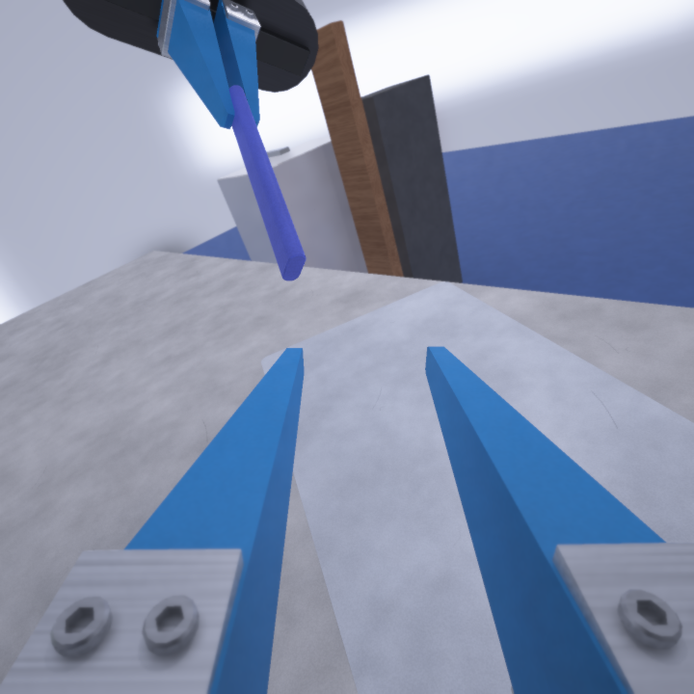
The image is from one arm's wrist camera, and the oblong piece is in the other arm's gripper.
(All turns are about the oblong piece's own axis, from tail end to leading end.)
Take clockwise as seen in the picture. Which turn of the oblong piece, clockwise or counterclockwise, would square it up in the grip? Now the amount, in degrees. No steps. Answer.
8° clockwise

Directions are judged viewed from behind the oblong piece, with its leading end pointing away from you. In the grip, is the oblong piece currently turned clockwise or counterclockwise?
clockwise

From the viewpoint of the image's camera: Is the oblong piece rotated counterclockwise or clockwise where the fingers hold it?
counterclockwise
